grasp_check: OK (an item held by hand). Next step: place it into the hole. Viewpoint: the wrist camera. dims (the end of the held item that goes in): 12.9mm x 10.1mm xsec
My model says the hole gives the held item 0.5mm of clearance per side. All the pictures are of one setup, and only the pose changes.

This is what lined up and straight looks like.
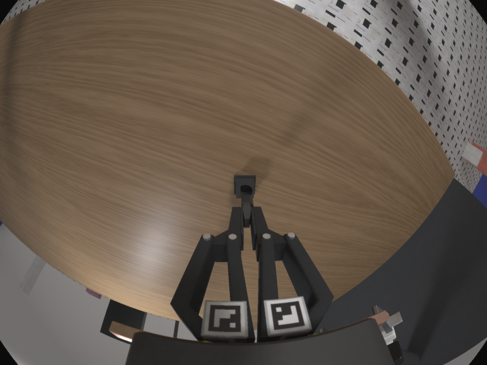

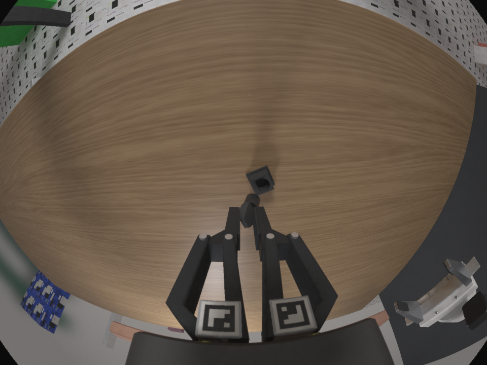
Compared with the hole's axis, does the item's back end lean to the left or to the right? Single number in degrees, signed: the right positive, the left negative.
-18

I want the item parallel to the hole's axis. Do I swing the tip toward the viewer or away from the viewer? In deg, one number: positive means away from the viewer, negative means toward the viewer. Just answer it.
4
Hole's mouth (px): (261, 185)
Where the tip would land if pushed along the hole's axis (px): (252, 194)
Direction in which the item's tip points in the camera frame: [0.27, -0.59, 0.76]

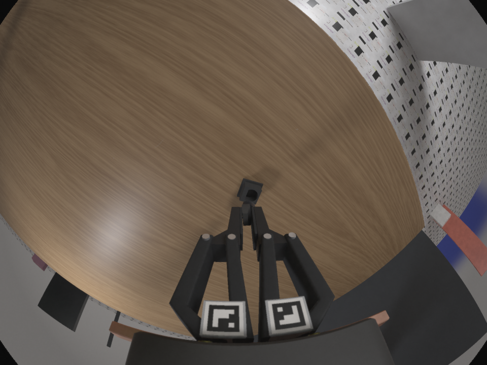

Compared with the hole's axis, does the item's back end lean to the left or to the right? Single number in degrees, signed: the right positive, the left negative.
-5

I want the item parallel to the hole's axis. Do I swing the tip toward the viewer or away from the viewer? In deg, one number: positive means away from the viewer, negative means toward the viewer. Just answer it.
-19
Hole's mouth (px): (250, 195)
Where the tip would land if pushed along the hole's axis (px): (246, 197)
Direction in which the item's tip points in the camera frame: [0.09, -0.18, 0.98]

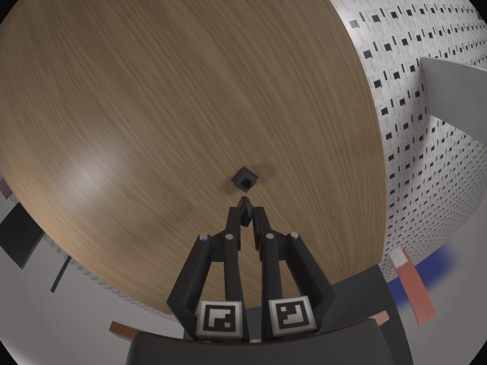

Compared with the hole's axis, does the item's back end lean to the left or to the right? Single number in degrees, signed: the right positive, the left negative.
7

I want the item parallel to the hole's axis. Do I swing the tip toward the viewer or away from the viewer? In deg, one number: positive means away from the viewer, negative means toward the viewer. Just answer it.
-9
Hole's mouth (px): (244, 184)
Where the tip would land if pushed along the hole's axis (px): (242, 182)
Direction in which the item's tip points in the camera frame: [-0.13, -0.42, 0.90]
